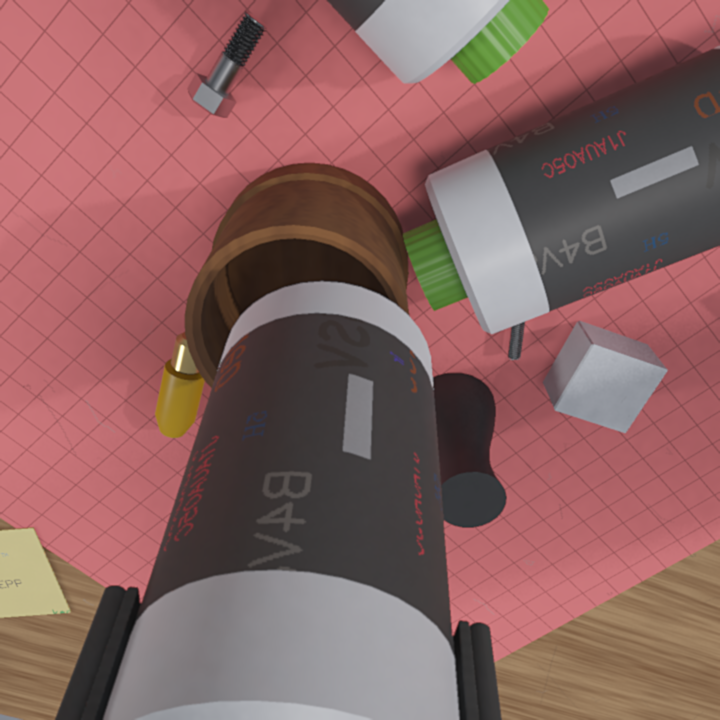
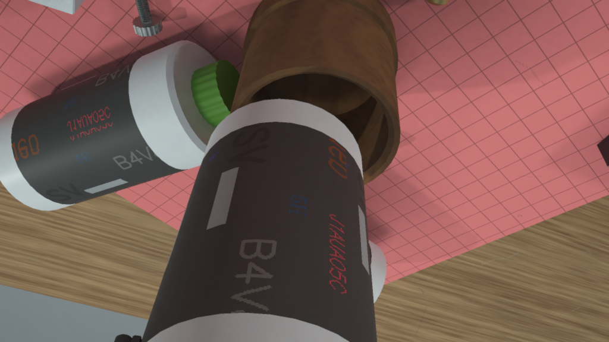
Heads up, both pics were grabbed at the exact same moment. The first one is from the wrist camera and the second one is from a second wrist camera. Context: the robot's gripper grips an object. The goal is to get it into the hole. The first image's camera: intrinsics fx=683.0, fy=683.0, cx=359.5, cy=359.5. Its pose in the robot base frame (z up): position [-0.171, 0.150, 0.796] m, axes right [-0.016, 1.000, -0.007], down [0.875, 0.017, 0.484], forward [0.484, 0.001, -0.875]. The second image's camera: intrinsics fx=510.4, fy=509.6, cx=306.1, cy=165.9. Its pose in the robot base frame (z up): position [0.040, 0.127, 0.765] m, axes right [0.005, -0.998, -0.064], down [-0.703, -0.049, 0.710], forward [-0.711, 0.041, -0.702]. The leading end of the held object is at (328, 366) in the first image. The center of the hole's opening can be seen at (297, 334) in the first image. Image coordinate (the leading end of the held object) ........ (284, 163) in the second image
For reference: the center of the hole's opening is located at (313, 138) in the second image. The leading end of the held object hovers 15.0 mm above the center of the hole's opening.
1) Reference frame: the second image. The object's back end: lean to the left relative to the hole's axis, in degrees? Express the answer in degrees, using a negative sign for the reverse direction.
-1

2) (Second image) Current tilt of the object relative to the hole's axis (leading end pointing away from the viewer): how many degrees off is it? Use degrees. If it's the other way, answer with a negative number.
8

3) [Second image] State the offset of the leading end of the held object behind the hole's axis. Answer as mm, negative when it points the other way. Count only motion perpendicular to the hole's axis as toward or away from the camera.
-0.6

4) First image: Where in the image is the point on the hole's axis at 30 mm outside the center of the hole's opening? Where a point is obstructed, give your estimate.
(286, 391)

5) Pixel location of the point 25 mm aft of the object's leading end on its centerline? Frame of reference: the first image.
(320, 432)

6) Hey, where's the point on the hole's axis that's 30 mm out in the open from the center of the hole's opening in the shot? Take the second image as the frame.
(308, 200)

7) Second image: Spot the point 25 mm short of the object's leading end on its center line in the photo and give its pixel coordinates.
(278, 213)

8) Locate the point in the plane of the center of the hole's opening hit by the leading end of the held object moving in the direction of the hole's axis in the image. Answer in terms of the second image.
(288, 134)

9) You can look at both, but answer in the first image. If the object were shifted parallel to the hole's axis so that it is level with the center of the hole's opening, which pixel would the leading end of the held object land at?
(331, 339)

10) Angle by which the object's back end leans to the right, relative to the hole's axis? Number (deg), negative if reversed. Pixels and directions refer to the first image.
0
